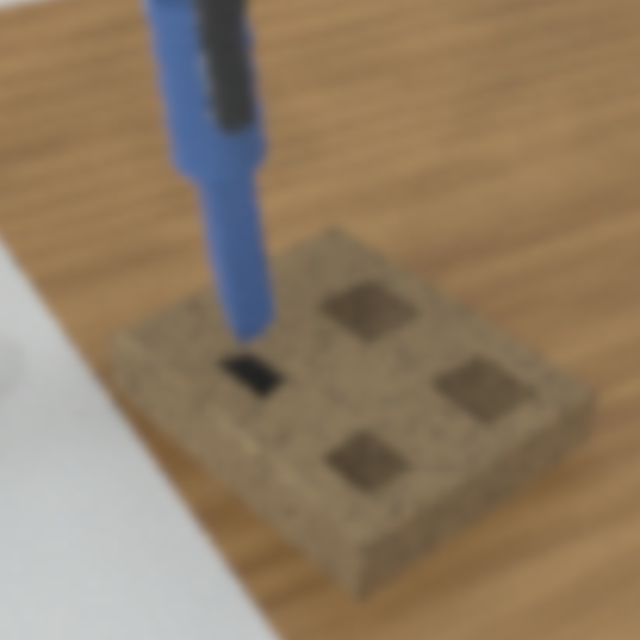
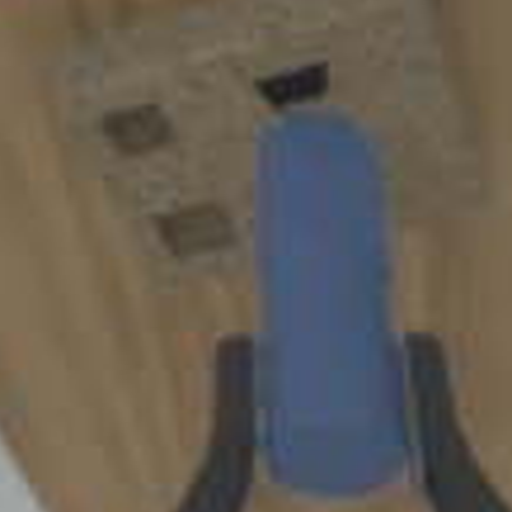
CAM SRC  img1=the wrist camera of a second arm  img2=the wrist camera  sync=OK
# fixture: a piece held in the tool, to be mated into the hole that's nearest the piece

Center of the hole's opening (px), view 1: [253, 373]
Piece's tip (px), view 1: [247, 321]
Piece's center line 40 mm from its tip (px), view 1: [221, 161]
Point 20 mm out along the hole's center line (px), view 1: [256, 292]
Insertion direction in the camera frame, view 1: [-0.01, 0.86, 0.50]
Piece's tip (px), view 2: [312, 126]
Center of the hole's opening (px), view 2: [295, 87]
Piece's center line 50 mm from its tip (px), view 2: [326, 317]
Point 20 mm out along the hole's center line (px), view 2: [304, 163]
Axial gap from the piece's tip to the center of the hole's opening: 12 mm
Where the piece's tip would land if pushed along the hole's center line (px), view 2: [306, 83]
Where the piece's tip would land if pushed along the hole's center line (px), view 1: [245, 367]
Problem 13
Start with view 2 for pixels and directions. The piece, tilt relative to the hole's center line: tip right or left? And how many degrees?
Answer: Right, 2°
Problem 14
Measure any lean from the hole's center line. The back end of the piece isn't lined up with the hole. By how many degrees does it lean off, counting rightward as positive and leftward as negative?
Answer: -2°
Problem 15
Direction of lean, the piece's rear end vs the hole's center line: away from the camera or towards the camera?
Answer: Towards
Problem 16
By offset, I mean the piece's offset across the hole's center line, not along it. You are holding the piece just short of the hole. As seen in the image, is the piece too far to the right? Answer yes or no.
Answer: Yes
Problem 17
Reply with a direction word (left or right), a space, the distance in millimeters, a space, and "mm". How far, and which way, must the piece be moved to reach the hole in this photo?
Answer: left 2 mm
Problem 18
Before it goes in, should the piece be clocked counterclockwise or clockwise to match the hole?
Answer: counterclockwise
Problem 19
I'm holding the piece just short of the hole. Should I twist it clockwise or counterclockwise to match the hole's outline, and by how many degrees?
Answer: Counterclockwise, 28 degrees.
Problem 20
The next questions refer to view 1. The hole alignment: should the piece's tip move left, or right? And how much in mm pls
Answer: Right, 2 mm
